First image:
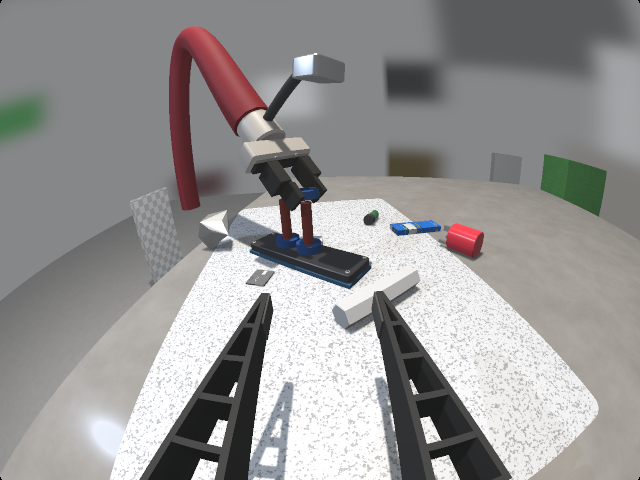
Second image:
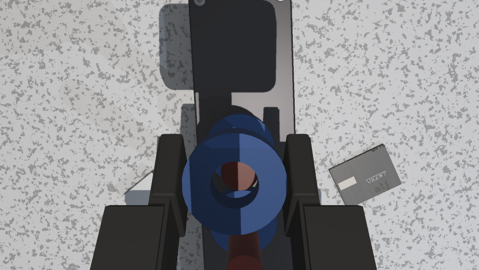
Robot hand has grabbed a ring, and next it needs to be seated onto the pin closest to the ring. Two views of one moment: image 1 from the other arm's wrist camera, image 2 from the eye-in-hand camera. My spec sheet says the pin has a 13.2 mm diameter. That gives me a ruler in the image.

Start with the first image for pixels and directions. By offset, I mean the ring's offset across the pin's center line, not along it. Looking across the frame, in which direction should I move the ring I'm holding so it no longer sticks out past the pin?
To the left.
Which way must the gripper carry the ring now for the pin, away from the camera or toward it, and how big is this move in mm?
Toward the camera, 1.4 mm.
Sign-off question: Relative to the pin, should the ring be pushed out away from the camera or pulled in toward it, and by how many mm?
In toward the camera, 1.4 mm
